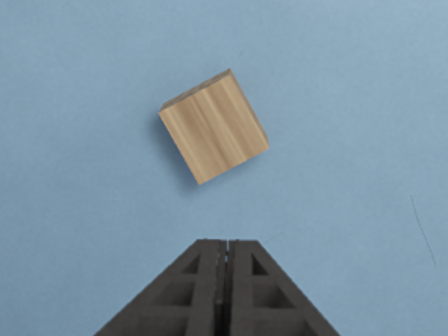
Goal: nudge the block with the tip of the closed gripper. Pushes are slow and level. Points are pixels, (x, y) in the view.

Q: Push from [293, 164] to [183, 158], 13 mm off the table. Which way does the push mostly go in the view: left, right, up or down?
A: left

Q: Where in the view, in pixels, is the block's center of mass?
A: [214, 125]

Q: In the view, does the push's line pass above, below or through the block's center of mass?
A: Below it

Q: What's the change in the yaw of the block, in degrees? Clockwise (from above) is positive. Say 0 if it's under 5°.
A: 26
